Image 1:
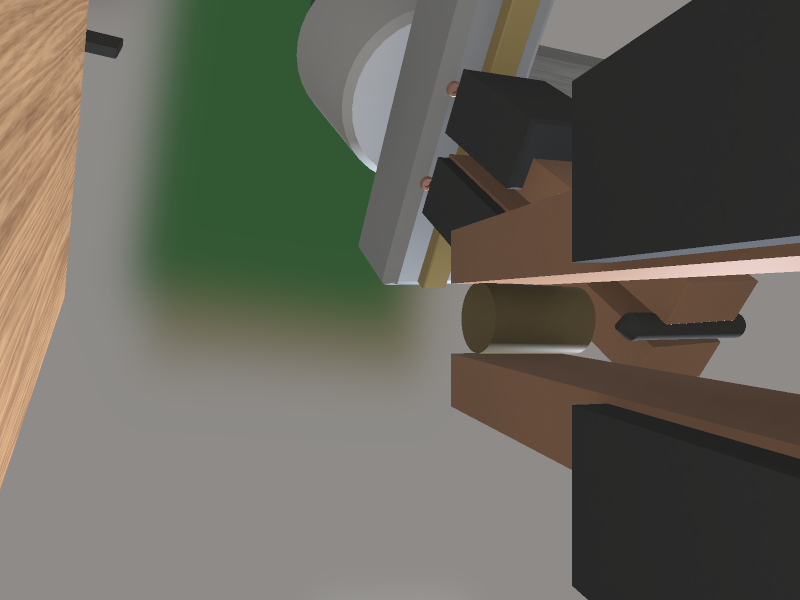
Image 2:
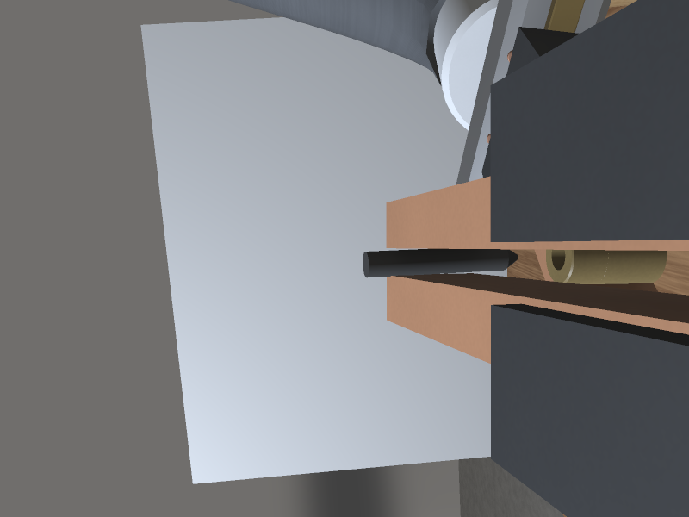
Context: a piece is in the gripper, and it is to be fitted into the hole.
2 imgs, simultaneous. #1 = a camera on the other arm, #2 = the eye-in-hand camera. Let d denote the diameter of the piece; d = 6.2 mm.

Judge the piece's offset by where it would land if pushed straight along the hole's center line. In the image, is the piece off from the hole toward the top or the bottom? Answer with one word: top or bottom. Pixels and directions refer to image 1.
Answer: bottom
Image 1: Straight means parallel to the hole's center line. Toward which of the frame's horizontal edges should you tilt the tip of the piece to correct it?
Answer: Toward the top edge
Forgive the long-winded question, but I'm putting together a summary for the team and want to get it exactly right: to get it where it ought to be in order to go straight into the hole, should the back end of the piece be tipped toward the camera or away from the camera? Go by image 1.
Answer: Toward
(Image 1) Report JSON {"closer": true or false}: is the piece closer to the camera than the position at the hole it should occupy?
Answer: {"closer": true}
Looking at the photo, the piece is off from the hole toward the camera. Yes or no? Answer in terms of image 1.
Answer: Yes
